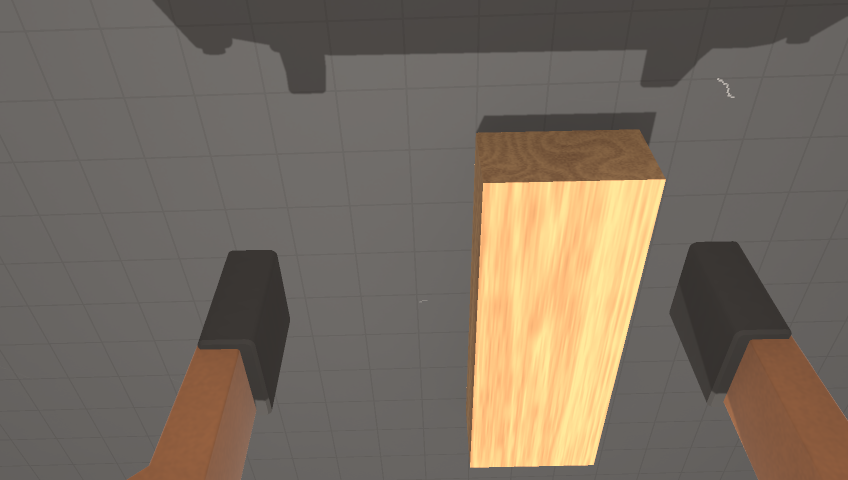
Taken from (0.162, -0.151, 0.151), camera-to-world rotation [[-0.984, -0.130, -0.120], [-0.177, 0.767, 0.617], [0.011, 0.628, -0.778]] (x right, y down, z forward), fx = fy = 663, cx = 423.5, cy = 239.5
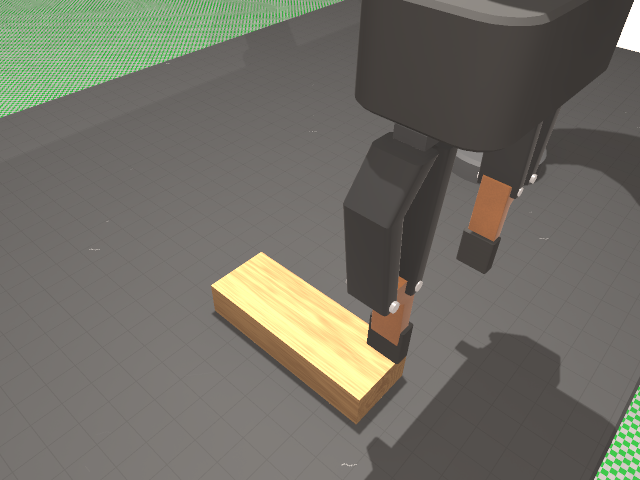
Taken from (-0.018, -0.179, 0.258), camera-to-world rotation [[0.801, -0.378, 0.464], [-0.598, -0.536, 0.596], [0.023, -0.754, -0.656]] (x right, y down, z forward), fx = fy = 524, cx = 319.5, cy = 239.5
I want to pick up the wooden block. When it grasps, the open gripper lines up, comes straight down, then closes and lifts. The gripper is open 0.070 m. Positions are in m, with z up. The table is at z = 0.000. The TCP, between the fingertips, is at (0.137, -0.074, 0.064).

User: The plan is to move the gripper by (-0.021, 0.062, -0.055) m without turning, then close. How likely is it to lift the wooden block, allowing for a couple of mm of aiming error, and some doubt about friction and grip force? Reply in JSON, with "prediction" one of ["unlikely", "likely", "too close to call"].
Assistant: {"prediction": "unlikely"}

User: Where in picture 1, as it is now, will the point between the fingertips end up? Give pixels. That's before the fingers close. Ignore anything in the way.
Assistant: (487, 315)

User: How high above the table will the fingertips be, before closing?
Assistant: 0.009 m
